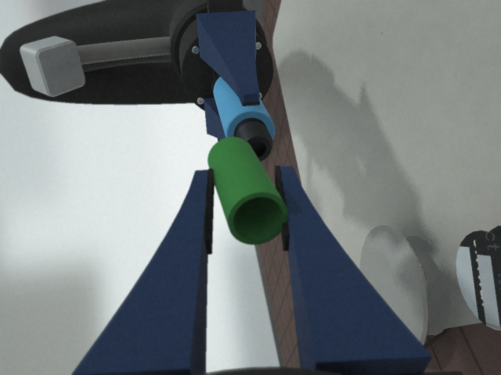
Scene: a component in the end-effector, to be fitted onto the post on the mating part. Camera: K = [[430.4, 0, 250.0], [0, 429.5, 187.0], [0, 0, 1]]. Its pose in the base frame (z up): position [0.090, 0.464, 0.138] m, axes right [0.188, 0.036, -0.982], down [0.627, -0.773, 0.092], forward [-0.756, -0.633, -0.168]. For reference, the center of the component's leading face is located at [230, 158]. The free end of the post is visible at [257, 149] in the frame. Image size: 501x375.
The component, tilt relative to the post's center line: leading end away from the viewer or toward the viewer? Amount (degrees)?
3° away
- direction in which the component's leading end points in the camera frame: [-0.22, -0.46, 0.86]
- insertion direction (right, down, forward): [-0.17, -0.52, 0.84]
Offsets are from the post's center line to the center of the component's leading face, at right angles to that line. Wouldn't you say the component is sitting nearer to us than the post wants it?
Yes
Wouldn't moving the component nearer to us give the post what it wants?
No
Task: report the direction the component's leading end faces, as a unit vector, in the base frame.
[-0.98, -0.20, 0.03]
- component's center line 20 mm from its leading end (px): [240, 179]
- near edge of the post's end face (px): [253, 137]
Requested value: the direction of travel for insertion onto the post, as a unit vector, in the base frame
[-0.99, -0.13, -0.02]
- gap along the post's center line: 6.9 mm
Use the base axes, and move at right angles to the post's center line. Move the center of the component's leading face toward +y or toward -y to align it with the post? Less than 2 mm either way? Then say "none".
none
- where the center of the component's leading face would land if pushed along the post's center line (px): [228, 151]
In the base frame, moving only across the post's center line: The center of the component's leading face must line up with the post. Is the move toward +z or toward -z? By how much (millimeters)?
12.7 mm -z
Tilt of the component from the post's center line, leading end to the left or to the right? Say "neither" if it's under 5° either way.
neither
